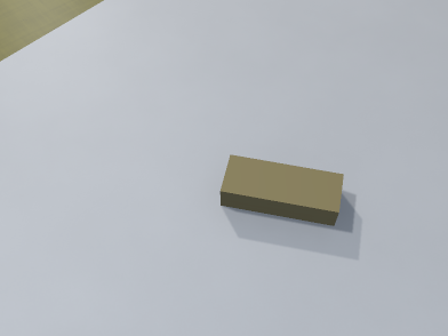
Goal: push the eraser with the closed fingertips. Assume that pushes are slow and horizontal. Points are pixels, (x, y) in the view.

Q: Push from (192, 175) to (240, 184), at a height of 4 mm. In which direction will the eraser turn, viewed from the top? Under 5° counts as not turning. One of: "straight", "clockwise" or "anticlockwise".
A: straight

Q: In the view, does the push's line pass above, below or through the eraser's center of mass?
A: Through it
